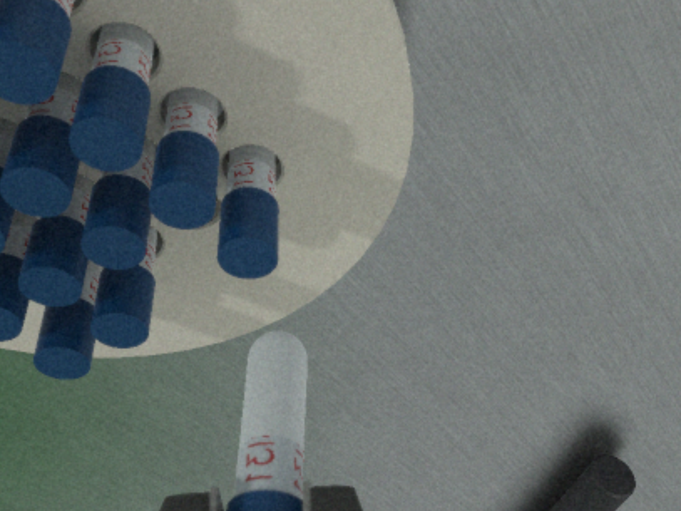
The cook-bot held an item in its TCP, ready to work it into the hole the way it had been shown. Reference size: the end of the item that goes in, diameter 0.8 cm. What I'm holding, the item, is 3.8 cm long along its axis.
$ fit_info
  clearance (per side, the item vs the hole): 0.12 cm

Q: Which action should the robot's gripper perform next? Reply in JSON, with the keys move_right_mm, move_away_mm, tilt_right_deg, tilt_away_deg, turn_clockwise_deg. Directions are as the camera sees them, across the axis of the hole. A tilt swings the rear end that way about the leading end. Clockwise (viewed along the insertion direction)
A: {"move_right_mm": -14.9, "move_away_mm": 18.1, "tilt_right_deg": 3, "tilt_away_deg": 0, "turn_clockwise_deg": 0}
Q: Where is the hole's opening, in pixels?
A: (190, 207)
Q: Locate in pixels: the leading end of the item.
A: (279, 337)
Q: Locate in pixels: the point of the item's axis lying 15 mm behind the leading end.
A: (272, 428)
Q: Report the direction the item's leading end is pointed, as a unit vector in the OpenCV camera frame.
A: [-0.05, -0.77, 0.63]
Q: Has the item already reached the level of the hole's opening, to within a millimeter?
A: no
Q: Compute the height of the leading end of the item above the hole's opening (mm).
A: 43.7
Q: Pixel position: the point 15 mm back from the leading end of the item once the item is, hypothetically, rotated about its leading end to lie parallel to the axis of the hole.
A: (278, 428)
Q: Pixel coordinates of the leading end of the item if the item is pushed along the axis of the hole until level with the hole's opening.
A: (282, 137)
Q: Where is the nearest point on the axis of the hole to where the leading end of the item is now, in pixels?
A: (169, 406)
